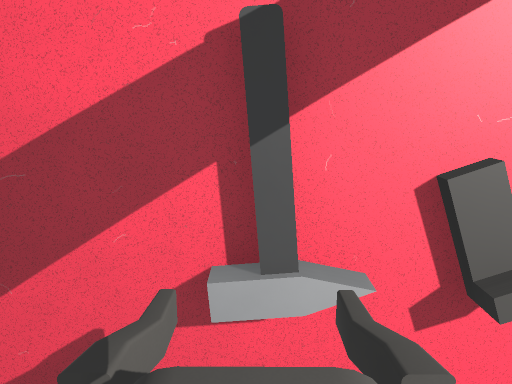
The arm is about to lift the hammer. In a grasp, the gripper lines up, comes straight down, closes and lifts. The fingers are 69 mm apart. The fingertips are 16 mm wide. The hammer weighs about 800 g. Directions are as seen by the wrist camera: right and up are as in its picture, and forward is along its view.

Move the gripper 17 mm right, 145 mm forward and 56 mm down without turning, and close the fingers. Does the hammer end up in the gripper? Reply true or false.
false

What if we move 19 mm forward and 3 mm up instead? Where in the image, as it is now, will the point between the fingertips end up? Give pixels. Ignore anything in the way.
(256, 288)

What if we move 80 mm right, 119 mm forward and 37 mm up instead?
(364, 209)

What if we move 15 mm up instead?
(256, 273)

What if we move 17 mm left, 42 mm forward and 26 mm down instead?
(224, 333)

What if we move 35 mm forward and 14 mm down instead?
(256, 313)

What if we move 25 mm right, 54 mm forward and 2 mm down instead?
(300, 282)

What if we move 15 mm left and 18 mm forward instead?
(225, 296)
